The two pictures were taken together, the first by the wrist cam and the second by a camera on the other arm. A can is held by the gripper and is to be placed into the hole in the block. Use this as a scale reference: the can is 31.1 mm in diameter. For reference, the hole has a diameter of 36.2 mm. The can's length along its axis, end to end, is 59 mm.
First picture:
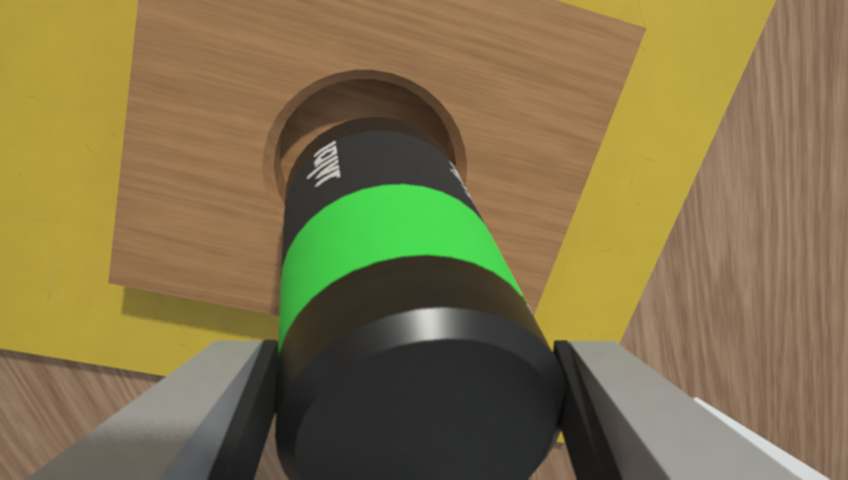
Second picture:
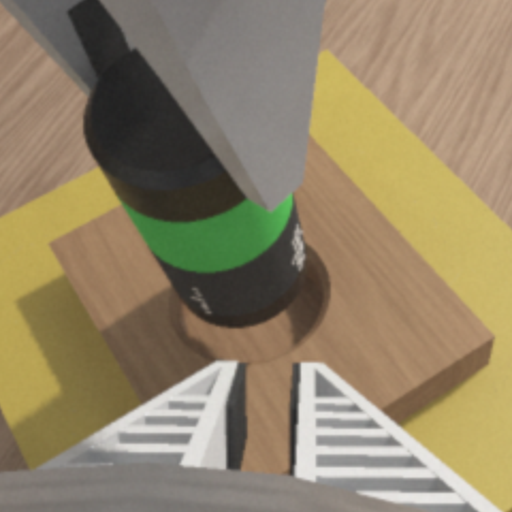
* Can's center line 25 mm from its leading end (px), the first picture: (389, 268)
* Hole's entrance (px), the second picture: (249, 293)
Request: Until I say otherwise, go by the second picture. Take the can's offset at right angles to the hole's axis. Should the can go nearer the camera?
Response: No
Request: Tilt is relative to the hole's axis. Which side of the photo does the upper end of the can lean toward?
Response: The left.
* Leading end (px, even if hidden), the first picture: (372, 195)
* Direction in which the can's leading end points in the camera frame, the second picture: [0.10, 0.38, 0.92]
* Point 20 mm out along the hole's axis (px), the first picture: (367, 209)
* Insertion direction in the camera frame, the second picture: [0.09, 0.49, 0.87]
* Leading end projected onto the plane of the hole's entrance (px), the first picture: (371, 176)
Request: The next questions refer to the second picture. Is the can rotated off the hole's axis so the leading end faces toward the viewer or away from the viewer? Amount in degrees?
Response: 7° away
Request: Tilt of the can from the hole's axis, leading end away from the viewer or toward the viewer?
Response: Away
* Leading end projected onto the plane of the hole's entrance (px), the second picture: (250, 297)
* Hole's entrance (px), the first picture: (366, 173)
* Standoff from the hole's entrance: 11.5 mm
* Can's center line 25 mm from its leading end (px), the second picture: (218, 213)
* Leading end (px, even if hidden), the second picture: (242, 270)
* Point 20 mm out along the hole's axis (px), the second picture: (234, 244)
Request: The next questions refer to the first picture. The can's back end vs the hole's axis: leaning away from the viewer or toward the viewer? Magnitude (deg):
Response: 6° away
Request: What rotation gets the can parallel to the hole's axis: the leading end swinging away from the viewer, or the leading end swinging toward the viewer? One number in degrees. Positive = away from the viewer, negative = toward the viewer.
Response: 6
